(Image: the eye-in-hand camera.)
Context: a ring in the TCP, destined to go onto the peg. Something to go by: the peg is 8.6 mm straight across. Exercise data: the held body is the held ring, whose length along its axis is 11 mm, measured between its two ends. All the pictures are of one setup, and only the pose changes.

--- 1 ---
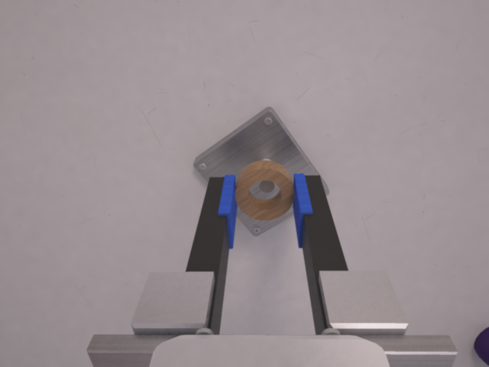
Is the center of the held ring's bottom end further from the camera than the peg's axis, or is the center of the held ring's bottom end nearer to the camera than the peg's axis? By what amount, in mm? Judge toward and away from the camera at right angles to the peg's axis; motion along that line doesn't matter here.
nearer, 1.3 mm
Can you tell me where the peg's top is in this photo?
(266, 186)
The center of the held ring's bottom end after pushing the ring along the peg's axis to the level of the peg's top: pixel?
(264, 184)

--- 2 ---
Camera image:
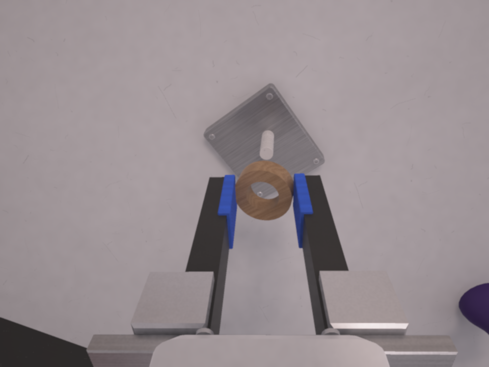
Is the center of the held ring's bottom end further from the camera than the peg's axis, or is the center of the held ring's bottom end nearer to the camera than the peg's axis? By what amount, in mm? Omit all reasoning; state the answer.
further, 1.3 mm
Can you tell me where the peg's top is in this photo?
(266, 153)
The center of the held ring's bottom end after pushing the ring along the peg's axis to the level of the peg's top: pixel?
(268, 155)

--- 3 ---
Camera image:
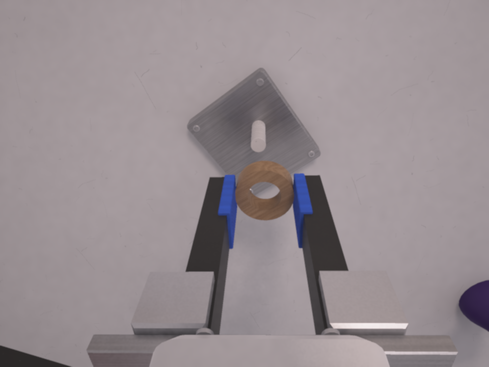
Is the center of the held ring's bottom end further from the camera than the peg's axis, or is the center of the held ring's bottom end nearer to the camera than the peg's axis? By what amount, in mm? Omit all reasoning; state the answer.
further, 16.0 mm
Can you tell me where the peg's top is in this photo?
(258, 145)
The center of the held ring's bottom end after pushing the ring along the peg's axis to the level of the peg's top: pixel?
(264, 169)

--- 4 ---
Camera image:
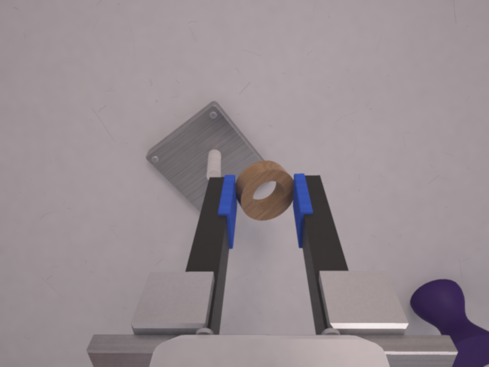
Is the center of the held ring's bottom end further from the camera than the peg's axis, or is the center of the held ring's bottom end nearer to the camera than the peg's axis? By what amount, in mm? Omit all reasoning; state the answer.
nearer, 4.8 mm
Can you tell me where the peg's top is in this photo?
(213, 175)
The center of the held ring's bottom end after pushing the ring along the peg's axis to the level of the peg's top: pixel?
(257, 166)

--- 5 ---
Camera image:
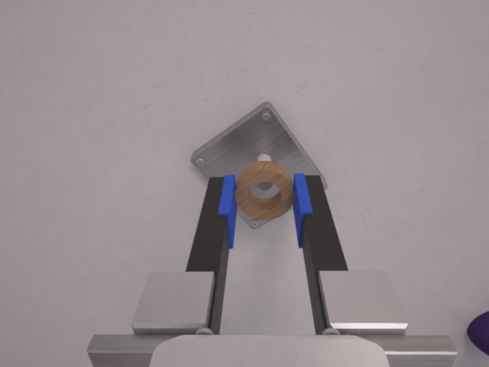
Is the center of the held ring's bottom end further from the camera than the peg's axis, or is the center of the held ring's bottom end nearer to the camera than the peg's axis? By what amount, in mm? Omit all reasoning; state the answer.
0.0 mm
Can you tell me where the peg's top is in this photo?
(264, 183)
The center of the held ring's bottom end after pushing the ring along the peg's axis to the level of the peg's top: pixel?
(264, 183)

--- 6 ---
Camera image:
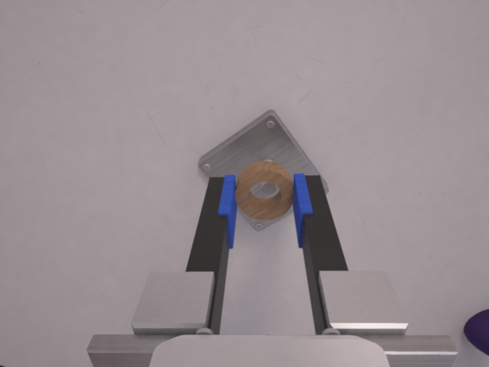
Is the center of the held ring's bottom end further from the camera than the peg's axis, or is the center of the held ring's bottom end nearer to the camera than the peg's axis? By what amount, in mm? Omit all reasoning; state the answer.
nearer, 7.6 mm
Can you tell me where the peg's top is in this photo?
(269, 188)
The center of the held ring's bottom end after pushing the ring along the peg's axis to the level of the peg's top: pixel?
(264, 177)

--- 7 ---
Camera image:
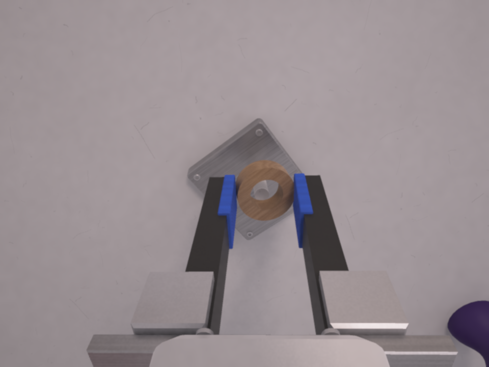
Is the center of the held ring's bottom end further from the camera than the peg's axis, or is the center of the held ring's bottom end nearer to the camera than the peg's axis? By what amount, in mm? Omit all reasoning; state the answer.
nearer, 11.5 mm
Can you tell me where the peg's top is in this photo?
(261, 194)
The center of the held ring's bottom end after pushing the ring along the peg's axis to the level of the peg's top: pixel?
(261, 177)

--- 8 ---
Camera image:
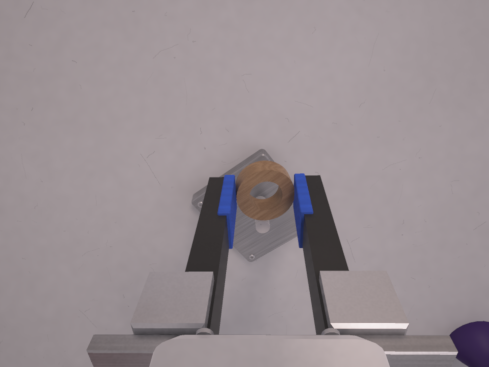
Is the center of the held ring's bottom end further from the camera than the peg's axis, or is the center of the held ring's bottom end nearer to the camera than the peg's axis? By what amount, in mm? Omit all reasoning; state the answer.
nearer, 32.2 mm
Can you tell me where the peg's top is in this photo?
(262, 227)
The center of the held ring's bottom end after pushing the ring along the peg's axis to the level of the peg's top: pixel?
(262, 181)
